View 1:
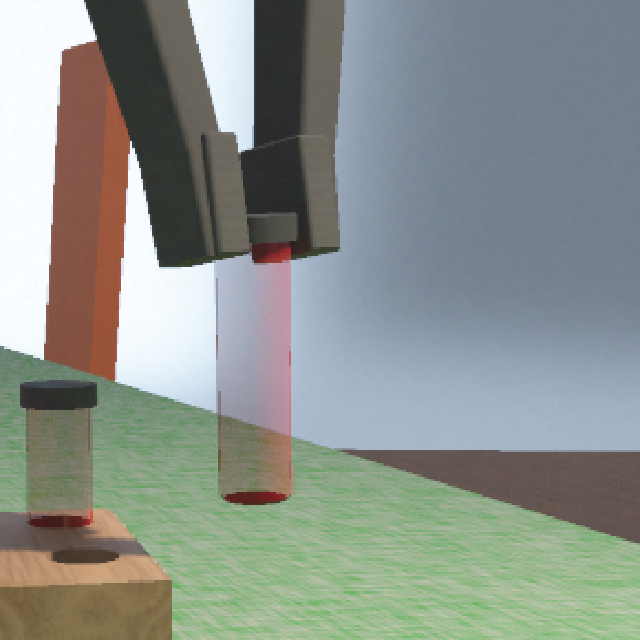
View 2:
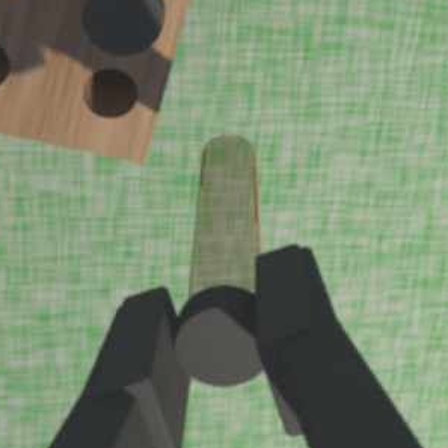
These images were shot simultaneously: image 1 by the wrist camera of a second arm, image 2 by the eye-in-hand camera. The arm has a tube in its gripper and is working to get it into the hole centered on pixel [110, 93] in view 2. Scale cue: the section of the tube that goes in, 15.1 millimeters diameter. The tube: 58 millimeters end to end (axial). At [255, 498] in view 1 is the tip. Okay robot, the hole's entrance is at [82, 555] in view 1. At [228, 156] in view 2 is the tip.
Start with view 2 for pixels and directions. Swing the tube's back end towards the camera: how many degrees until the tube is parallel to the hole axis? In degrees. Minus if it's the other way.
+1
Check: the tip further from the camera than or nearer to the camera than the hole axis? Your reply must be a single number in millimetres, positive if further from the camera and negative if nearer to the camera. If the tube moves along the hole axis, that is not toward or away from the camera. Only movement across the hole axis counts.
+8.5
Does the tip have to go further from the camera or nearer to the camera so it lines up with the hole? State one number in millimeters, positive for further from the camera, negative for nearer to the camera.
-8.5
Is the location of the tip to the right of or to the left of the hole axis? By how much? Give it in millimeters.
35.4 mm right
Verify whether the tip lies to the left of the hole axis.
no
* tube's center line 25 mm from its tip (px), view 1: [254, 380]
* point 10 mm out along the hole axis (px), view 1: [82, 509]
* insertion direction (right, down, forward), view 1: [0.02, 0.98, 0.18]
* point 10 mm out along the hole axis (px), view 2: [104, 111]
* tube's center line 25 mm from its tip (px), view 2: [227, 220]
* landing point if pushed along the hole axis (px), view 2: [227, 133]
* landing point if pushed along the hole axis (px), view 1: [255, 553]
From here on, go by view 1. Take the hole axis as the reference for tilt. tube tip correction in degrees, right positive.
-2
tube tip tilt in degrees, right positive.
2
